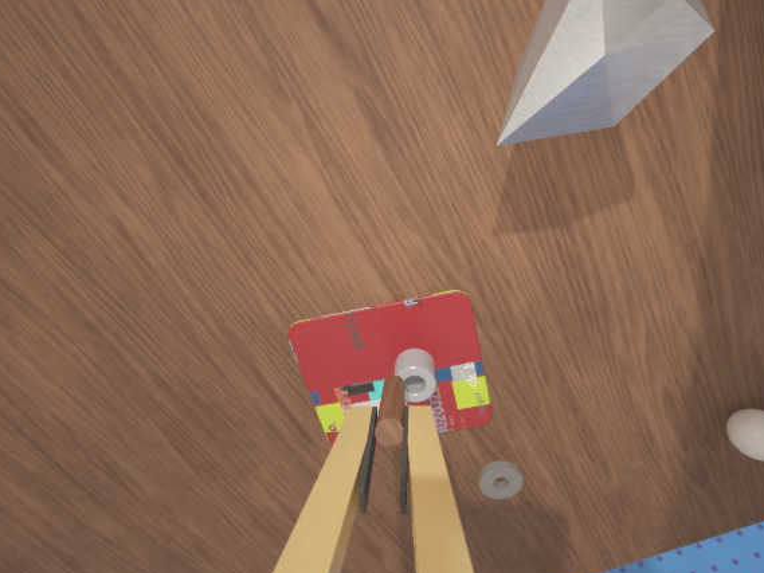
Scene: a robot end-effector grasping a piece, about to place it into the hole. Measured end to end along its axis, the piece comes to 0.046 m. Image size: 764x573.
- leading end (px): (394, 385)
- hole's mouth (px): (414, 385)
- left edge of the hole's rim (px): (403, 385)
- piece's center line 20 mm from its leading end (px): (392, 402)
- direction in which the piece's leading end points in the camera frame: [-0.03, -0.05, 1.00]
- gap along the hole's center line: 6.9 mm
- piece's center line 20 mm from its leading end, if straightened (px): (391, 414)
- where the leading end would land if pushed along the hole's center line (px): (394, 376)

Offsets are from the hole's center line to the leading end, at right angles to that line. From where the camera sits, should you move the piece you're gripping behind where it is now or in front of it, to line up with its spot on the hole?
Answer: Behind

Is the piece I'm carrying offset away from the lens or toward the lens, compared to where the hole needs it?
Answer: It's offset toward the lens.

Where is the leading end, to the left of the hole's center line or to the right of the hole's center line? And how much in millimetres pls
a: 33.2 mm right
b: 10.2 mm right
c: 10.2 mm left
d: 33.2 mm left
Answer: c

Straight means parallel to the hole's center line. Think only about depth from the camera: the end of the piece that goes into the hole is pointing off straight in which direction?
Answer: Away from the camera
